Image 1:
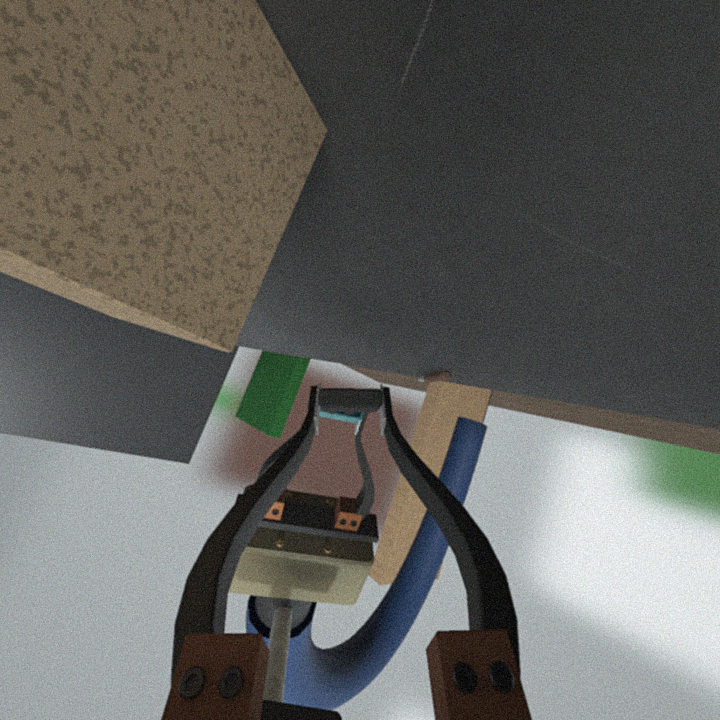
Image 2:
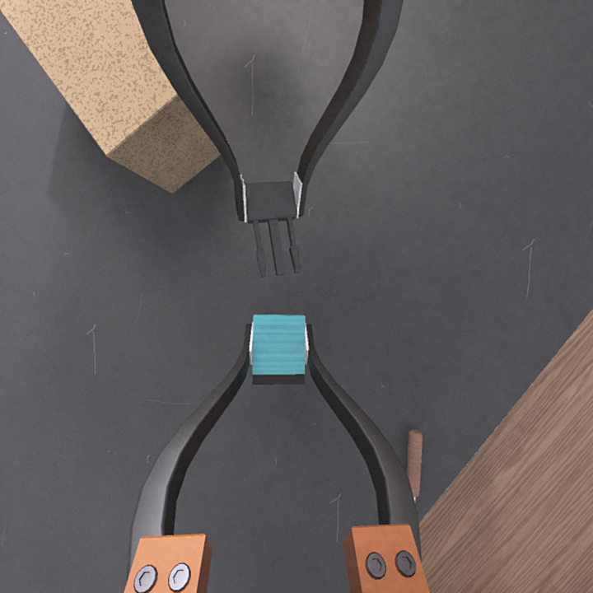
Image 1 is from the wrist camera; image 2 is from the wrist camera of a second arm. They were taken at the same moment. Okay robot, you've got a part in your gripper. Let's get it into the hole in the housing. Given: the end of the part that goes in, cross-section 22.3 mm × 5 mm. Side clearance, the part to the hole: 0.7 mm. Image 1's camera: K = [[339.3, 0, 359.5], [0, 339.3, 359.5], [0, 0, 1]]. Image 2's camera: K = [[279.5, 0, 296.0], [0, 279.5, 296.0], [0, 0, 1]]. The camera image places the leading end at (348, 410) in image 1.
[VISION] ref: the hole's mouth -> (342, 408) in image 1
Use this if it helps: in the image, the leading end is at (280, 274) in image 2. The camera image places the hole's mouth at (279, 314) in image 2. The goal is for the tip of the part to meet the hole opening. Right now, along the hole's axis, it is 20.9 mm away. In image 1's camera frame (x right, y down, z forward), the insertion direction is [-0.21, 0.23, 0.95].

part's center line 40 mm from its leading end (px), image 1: (350, 400)
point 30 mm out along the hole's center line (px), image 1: (351, 403)
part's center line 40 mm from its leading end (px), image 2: (269, 198)
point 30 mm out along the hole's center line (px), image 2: (280, 258)
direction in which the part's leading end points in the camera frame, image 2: [0.15, 0.99, -0.02]
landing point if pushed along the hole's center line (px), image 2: (280, 315)
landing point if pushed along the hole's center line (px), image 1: (342, 413)

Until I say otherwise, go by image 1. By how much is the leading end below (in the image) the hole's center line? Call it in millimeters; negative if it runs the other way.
2

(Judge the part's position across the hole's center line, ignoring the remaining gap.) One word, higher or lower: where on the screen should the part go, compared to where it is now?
higher

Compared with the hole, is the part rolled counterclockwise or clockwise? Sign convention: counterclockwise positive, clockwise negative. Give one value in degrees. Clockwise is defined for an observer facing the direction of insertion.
9

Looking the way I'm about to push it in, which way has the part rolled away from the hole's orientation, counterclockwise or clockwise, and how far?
Counterclockwise, 9°.

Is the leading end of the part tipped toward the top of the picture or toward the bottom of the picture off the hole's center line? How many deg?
down, 1°

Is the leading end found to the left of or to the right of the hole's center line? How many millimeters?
0 mm

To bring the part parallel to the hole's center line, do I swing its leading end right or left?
left

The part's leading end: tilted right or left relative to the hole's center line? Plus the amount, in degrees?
right, 9°

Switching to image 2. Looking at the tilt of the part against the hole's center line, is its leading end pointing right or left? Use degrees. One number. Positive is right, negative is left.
9

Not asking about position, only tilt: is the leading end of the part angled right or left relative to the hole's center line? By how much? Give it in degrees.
right, 9°
